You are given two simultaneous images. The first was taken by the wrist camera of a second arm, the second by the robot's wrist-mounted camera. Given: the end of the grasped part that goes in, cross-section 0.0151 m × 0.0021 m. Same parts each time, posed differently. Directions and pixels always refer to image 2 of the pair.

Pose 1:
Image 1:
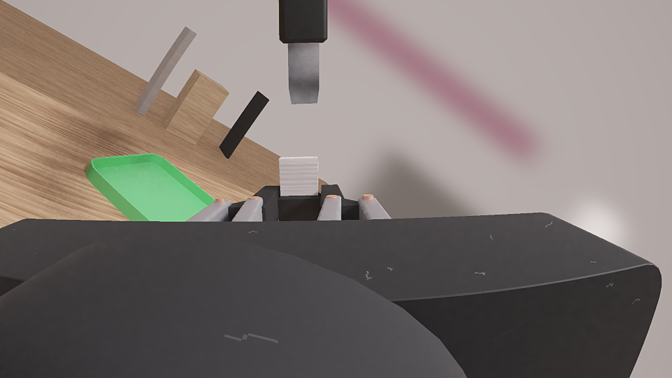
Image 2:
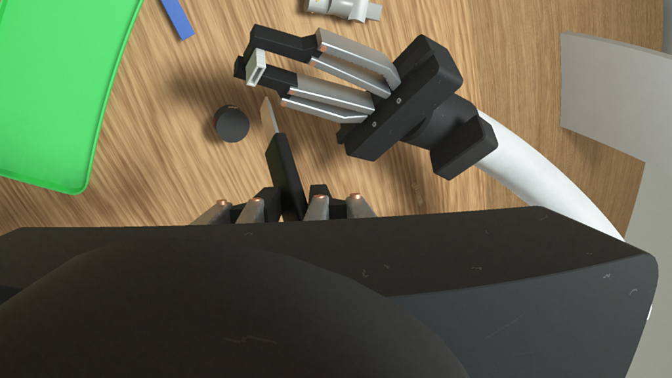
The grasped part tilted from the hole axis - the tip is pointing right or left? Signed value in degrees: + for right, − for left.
-8.4
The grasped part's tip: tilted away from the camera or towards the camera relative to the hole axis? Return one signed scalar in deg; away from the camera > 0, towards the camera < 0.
-3.6
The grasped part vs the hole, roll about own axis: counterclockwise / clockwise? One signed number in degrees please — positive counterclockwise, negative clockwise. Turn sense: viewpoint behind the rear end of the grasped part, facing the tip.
7.5
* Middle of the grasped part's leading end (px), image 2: (263, 102)
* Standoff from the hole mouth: 27.5 mm

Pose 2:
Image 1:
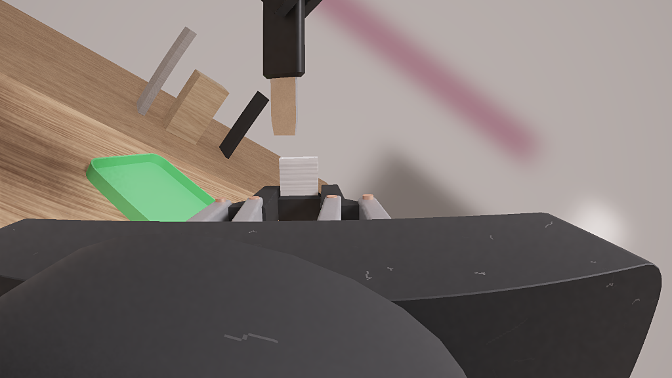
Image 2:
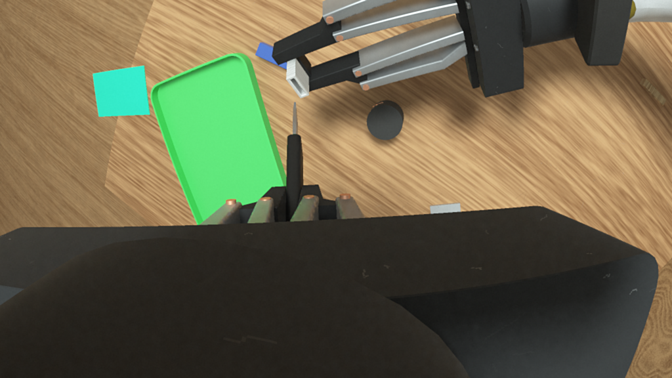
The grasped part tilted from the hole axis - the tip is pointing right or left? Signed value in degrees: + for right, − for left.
0.1
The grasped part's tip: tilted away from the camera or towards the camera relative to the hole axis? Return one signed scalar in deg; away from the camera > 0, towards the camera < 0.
0.2
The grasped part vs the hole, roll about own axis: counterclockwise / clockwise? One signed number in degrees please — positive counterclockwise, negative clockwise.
-24.8
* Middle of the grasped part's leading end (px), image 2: (295, 108)
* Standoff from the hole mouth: 11.2 mm
